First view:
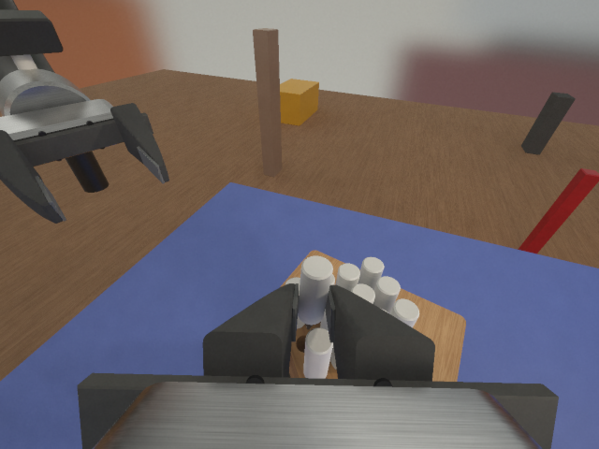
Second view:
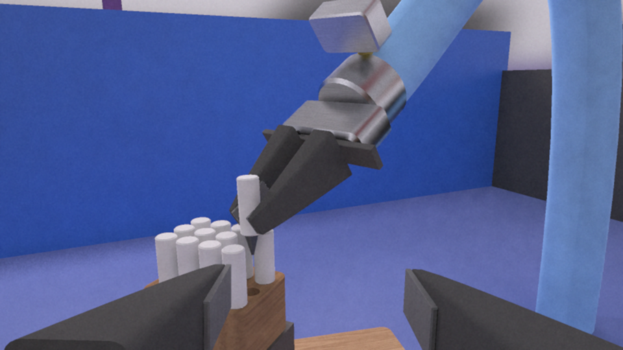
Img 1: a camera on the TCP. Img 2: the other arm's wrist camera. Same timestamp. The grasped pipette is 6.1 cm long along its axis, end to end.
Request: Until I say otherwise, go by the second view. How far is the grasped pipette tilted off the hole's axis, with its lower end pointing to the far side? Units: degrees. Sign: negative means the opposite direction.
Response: -2
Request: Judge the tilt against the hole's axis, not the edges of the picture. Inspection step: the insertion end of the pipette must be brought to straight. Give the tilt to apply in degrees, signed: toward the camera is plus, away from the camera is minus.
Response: -2°
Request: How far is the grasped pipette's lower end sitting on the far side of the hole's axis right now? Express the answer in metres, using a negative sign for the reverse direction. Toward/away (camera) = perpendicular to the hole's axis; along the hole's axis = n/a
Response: 0.0035
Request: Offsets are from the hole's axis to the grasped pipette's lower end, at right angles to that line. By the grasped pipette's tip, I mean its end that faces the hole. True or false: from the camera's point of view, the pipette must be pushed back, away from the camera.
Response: False
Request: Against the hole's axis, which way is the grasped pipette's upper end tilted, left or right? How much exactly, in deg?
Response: 1° left
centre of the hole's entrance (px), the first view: (304, 343)
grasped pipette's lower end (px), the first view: (308, 328)
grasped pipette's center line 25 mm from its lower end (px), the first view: (311, 306)
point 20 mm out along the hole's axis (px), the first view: (305, 329)
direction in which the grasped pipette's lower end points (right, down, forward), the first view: [-0.07, 0.76, 0.65]
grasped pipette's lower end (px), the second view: (252, 254)
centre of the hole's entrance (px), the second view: (251, 291)
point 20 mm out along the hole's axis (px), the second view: (250, 267)
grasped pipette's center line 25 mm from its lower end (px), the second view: (250, 223)
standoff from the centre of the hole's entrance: 0.0292 m
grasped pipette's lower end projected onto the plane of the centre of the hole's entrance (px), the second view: (254, 289)
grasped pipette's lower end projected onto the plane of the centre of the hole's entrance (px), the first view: (306, 348)
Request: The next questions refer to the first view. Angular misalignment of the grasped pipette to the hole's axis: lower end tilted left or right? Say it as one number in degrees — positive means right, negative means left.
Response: -2
